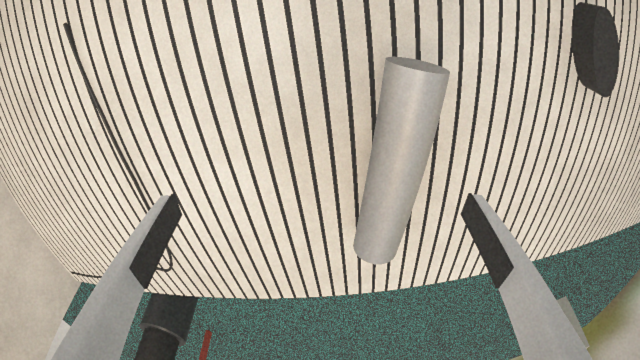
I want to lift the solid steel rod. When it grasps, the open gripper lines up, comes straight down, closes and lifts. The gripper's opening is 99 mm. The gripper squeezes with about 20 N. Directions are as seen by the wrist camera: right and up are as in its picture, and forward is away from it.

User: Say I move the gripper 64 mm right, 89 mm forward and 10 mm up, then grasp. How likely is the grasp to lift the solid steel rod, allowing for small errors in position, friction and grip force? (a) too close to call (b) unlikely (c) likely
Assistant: a
